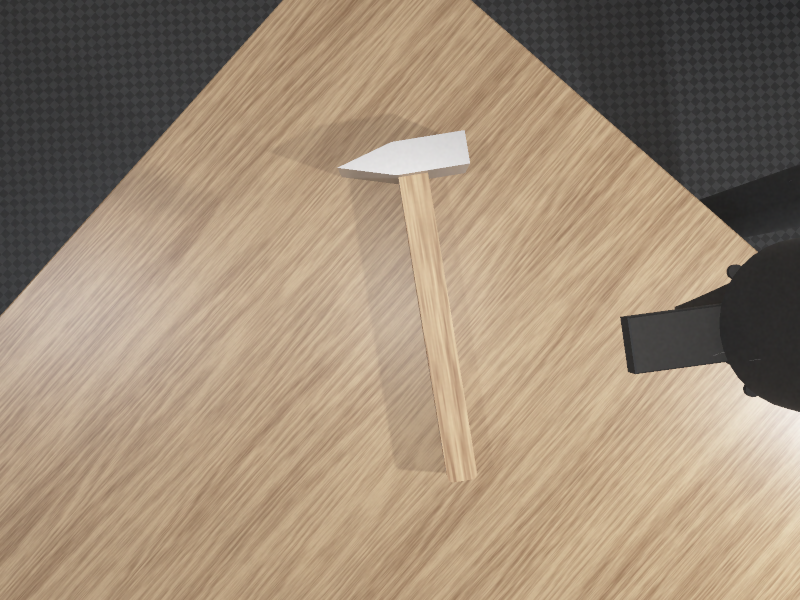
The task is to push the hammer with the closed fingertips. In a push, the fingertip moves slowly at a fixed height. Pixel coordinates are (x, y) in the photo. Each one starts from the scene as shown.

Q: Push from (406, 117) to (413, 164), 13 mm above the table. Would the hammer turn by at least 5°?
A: No

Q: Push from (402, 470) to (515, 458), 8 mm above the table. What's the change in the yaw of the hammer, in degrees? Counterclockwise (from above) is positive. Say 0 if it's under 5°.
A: 15

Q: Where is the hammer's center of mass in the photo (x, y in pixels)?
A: (417, 183)

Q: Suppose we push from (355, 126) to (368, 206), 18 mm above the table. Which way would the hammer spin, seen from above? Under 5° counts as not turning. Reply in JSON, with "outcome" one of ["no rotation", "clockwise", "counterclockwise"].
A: {"outcome": "counterclockwise"}

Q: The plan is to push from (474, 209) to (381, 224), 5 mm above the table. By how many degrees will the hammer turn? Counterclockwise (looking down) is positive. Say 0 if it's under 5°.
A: -45

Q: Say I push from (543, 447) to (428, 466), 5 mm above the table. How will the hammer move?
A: It slides, and turns clockwise by about 10° (seen from above).

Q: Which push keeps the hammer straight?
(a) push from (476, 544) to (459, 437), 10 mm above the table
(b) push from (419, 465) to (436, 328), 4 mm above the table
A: (a)

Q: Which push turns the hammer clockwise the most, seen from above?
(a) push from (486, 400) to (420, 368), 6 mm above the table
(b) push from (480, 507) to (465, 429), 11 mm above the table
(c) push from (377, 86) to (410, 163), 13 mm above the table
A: (a)

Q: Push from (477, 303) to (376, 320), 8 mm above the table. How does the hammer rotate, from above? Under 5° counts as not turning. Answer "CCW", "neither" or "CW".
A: CW

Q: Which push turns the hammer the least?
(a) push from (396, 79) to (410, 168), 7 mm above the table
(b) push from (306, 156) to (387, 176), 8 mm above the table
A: (a)
